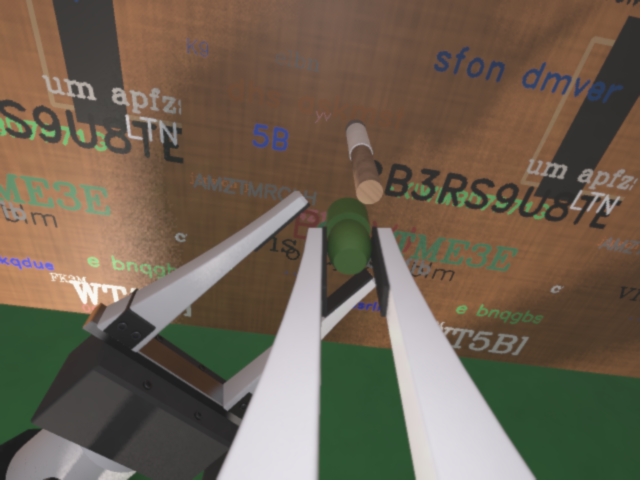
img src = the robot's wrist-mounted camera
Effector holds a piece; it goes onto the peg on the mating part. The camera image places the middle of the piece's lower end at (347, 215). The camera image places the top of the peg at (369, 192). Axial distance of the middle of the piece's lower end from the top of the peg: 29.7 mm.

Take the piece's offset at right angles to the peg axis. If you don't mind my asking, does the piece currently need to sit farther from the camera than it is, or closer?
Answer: farther
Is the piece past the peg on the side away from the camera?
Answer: No
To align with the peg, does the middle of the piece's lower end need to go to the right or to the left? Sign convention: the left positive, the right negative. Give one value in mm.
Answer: -12.5
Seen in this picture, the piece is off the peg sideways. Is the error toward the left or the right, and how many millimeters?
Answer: Toward the left, 12.5 mm
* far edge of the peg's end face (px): (371, 203)
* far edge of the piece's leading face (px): (350, 232)
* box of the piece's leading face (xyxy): [326, 197, 367, 232]
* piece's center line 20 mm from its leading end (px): (348, 240)
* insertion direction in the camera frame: [0.00, -0.55, 0.83]
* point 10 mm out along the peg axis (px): (371, 200)
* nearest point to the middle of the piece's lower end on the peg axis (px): (375, 220)
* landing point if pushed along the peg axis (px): (344, 187)
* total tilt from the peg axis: 1°
